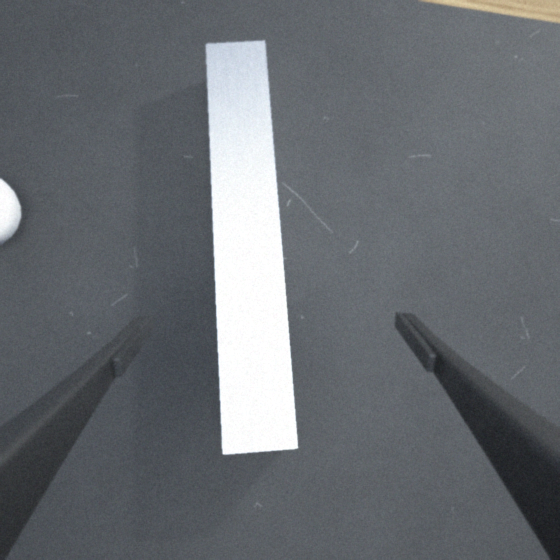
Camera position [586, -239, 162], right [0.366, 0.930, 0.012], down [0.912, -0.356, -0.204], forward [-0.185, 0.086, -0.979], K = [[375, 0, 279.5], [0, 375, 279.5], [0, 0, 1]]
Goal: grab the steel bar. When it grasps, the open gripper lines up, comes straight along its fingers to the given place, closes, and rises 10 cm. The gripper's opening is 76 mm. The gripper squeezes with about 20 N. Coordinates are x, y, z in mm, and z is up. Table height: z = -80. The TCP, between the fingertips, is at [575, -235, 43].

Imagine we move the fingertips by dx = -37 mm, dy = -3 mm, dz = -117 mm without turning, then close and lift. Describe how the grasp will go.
It swings in the fingers, since they grip too far from its center of mass.
